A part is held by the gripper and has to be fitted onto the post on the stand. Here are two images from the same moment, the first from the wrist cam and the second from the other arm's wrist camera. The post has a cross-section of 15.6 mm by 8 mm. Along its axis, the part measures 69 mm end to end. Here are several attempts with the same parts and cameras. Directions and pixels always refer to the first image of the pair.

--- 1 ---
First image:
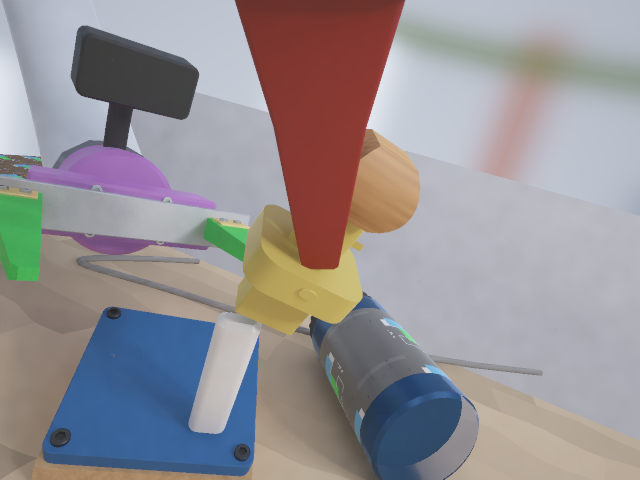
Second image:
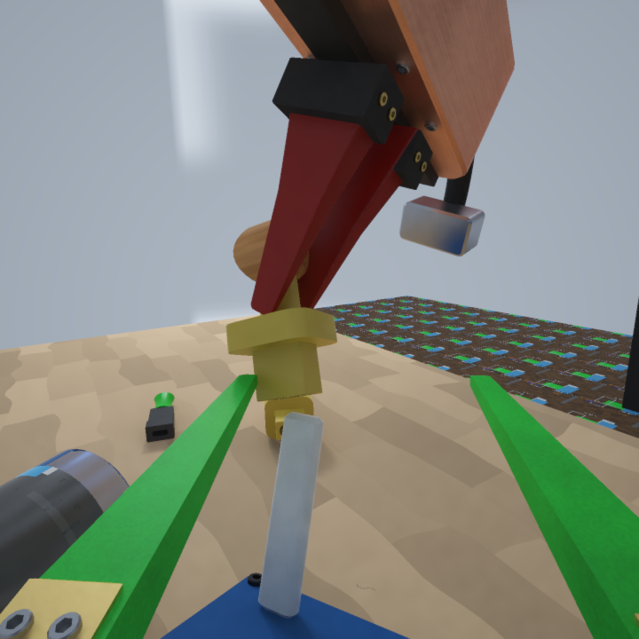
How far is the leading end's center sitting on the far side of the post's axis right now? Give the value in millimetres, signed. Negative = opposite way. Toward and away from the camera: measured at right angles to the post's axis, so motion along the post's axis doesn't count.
2.0
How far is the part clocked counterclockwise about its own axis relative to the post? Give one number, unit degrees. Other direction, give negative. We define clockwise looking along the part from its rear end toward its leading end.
-1.9
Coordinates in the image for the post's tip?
(240, 318)
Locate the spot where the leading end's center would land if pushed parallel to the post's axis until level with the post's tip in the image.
(260, 320)

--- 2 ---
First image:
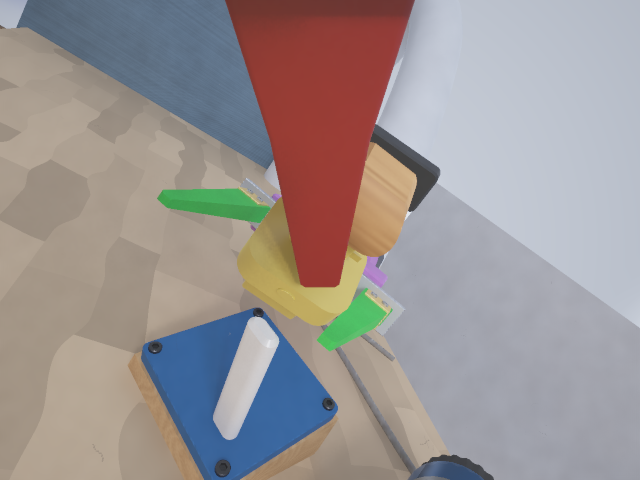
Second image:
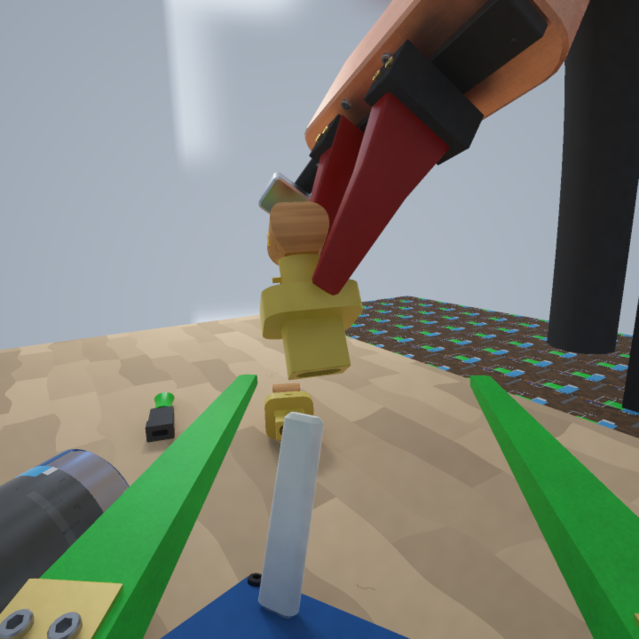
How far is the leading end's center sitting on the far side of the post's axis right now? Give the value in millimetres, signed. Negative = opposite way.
4.1
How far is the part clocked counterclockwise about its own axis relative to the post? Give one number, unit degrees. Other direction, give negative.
34.7
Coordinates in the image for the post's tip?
(264, 328)
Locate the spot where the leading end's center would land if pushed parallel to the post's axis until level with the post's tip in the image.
(262, 319)

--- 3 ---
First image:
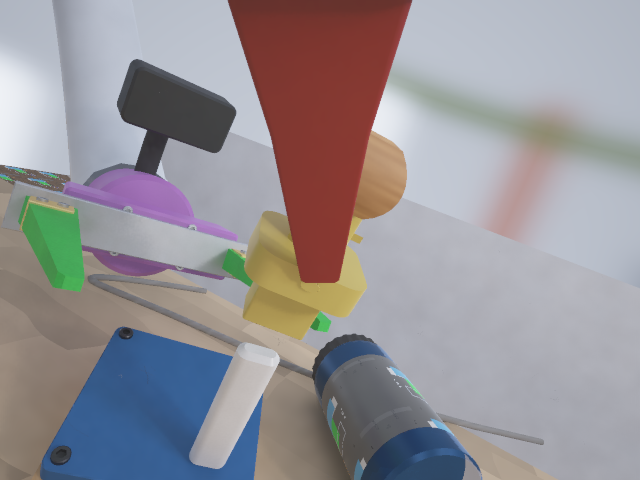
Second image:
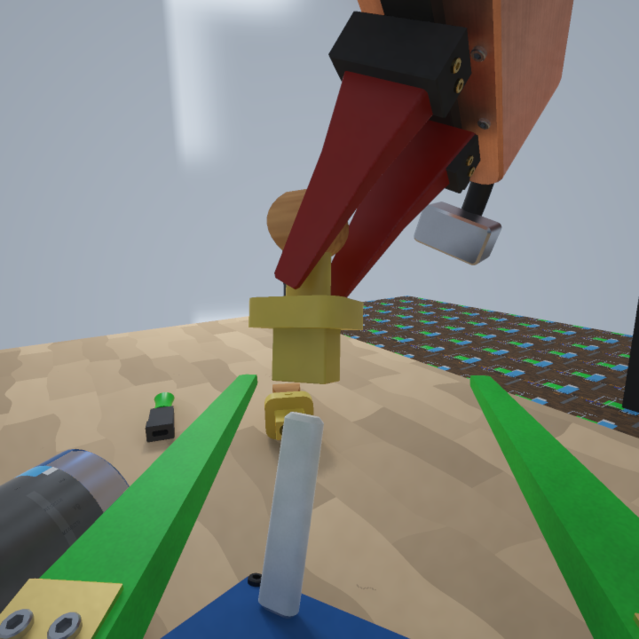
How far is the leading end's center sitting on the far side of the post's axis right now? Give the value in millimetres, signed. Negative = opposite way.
3.5
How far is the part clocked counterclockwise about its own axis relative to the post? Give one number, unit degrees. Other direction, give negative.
0.0
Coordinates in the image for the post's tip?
(260, 350)
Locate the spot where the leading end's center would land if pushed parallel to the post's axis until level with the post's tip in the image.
(260, 342)
